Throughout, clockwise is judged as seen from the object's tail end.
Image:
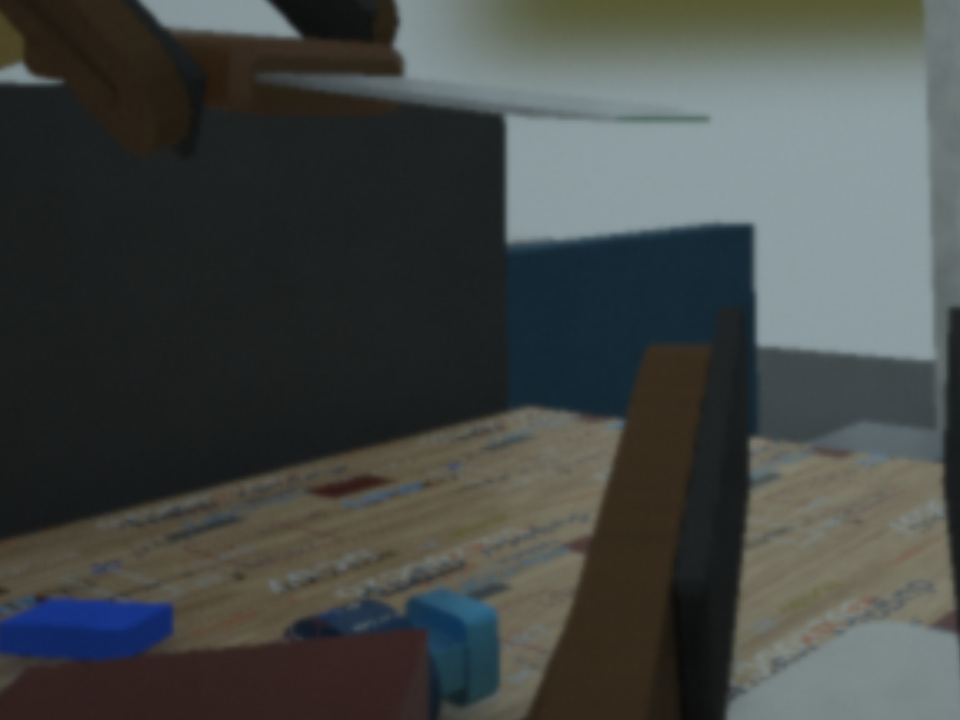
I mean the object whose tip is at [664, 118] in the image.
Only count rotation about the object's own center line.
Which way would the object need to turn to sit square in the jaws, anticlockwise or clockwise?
Clockwise
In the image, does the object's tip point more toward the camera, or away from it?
Toward
